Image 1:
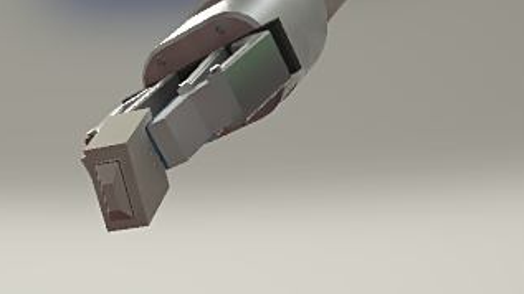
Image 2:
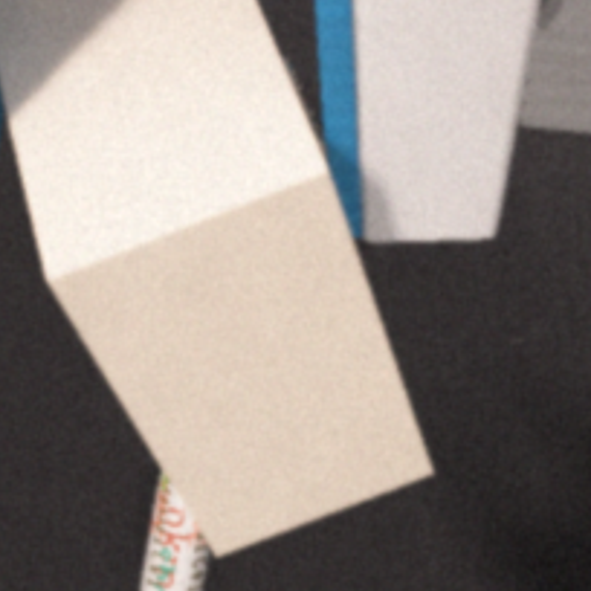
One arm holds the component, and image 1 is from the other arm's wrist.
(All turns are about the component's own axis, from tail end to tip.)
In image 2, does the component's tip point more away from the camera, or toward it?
away

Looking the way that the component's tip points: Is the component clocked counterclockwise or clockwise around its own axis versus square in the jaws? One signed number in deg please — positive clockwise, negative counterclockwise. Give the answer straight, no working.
-17

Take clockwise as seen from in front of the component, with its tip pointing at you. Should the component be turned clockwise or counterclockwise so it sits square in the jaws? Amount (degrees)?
counterclockwise, 17°
